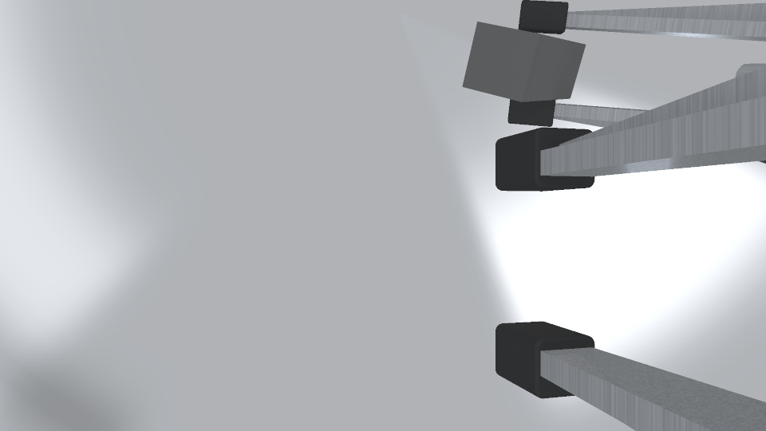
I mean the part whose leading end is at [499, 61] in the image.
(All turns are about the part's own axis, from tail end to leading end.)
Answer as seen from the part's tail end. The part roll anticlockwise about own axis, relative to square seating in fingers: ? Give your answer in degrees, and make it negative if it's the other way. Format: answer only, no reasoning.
9
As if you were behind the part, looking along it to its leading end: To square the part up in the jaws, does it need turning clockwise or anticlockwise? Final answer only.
clockwise
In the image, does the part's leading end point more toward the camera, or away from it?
toward
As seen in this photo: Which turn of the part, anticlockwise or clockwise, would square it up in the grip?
anticlockwise
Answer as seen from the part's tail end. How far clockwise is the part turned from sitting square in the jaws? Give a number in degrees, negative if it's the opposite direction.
-9
